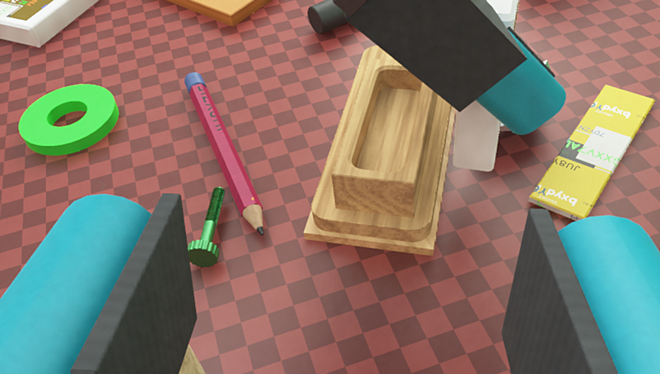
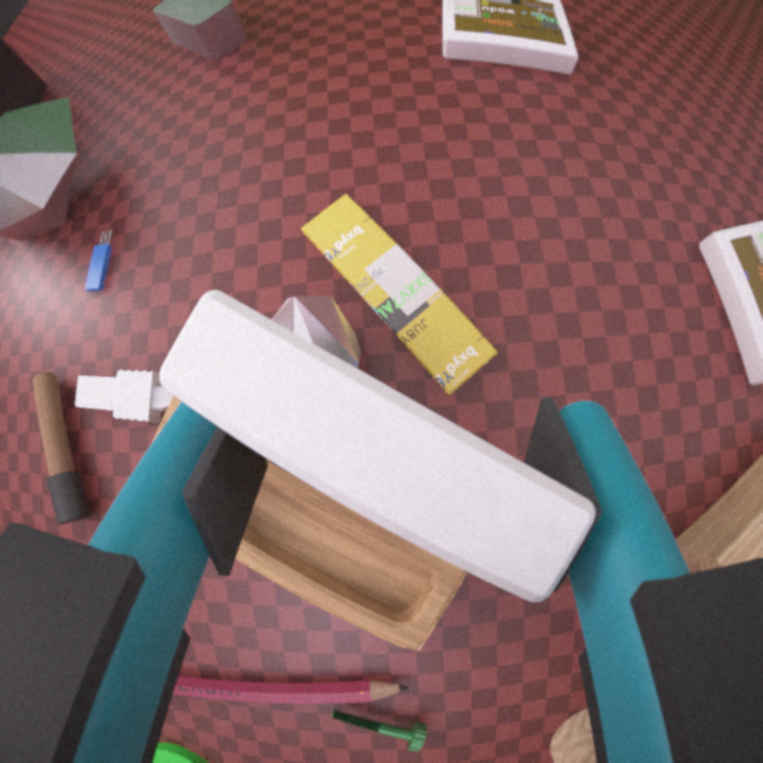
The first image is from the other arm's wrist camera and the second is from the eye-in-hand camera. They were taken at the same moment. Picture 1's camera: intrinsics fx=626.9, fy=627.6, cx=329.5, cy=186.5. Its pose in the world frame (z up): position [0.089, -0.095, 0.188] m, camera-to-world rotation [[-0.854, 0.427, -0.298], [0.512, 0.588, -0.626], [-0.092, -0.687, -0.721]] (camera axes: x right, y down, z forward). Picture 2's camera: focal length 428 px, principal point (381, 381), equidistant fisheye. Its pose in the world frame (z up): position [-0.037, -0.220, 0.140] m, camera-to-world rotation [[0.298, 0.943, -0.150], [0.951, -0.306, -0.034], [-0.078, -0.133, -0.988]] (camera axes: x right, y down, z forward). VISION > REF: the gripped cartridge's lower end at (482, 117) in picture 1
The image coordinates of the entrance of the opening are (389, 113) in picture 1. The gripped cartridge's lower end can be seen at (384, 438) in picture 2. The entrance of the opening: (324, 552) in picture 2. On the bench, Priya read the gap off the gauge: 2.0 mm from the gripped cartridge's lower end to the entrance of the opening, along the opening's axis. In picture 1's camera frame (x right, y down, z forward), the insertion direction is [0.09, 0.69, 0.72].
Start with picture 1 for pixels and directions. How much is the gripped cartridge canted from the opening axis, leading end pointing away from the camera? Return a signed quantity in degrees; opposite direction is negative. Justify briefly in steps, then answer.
If it were straight, the gripped cartridge would be seen about 50° from end-on
It's seen about 47° from end-on
Its rear end leans 50 - 47 = 3° nearer to the camera, so its leading end points further from the camera
So: 3
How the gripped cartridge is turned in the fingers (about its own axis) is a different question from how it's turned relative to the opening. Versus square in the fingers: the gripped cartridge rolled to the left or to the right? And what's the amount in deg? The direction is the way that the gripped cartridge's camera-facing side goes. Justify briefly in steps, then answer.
Across its leading end, its midline runs from (466, 116) to (497, 119)
Square in the fingers, that would run from (467, 121) to (496, 114)
So it's rolled about 27° to the left
So: 27° left
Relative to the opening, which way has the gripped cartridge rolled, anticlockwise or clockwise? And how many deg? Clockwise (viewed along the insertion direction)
3° clockwise
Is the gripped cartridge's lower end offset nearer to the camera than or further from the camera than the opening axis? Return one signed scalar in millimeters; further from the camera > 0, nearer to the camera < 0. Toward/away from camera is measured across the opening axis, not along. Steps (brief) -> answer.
Picture 1: leading end at (482, 117), opening at (389, 113)
Picture 2: leading end at (384, 438), opening at (324, 552)
Let g be the gap along the axis, d the offset away from picture 1's camera, and s the offset to the right in picture 1
s ≈ 34.7 mm
In picture 1 it looks -3.0 mm out along the axis: 0.77 g + 0.64 d - 0.06 s = -3.0
In picture 2 it looks -6.1 mm across the axis (right is positive): -0.96 d - 0.28 s = -6.1
Solving: g = 1.9 mm, d = -3.8 mm
So: -3.8
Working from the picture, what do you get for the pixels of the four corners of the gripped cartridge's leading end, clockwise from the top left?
(476, 71), (504, 74), (488, 171), (456, 166)
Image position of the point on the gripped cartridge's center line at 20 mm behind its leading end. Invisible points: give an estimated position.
(486, 75)
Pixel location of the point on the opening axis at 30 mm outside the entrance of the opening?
(387, 48)
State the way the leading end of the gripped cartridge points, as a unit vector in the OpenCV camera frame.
[0.10, 0.65, 0.75]
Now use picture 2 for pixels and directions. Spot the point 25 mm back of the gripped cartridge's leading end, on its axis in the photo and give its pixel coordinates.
(381, 440)
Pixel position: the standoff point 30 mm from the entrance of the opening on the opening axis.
(293, 588)
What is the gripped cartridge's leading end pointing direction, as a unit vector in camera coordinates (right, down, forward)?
[0.03, 0.11, 0.99]
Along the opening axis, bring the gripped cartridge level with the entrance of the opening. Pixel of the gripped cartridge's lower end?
(385, 438)
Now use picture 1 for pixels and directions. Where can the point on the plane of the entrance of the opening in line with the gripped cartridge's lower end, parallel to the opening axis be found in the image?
(481, 122)
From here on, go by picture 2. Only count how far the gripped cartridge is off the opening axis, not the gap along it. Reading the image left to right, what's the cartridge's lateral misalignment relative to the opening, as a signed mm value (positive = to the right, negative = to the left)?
+16.3 mm
